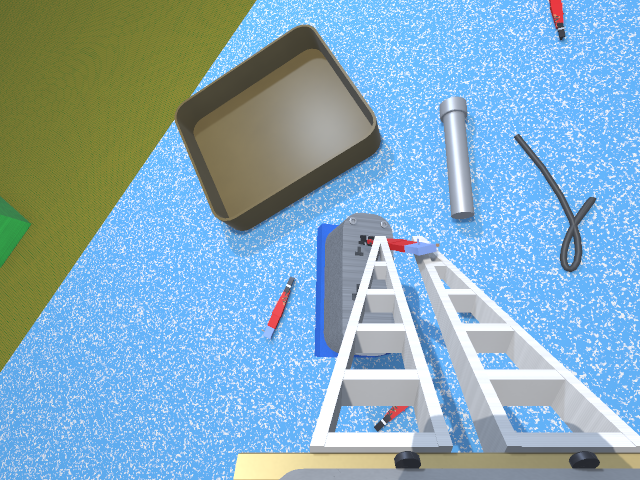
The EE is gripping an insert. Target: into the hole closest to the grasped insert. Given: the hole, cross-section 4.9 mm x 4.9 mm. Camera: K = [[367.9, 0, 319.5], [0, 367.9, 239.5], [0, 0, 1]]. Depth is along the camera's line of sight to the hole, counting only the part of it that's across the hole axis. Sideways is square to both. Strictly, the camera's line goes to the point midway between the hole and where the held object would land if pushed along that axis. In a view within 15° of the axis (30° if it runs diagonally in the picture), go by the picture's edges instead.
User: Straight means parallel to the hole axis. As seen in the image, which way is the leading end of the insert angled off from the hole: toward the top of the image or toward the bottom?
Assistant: top
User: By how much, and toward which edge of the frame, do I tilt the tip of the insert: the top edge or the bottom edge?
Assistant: 17.3° toward the bottom edge
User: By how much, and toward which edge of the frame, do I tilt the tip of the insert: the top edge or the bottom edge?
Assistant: 17.3° toward the bottom edge
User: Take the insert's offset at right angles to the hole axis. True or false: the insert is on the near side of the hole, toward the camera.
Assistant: False
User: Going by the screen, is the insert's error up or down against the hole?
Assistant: The error is up on the screen.
